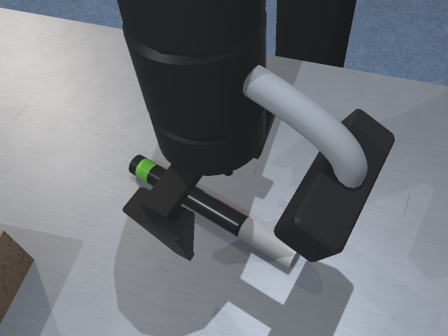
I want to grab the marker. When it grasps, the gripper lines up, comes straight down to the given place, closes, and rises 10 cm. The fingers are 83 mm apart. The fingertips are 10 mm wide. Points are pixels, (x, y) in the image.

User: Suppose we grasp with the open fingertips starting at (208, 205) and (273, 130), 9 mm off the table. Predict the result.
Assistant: A finger hits the marker on the way in.
